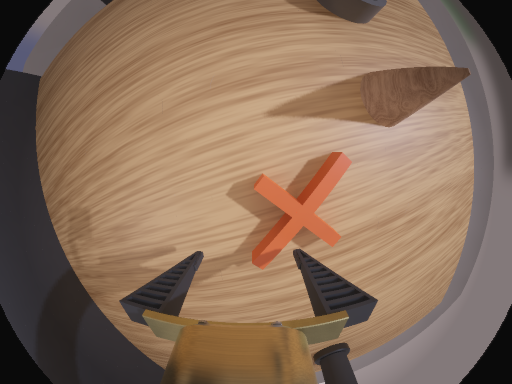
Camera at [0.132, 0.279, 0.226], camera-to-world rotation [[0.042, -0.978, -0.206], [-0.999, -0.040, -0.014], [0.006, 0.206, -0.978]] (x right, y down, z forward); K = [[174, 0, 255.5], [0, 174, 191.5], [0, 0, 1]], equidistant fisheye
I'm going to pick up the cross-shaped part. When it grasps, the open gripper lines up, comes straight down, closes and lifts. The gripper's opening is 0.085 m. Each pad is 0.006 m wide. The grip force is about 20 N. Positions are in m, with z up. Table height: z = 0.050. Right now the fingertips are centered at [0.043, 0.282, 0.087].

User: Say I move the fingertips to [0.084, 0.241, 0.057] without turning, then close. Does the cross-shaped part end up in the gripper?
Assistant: Yes.

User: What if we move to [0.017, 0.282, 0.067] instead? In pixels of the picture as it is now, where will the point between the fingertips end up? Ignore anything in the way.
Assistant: [247, 264]

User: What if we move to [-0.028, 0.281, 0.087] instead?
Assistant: [246, 304]

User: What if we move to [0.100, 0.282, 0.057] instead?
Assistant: [250, 188]

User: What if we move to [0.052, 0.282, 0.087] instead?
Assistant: [247, 246]

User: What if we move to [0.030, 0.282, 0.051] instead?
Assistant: [248, 247]

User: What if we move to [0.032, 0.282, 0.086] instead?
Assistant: [247, 263]
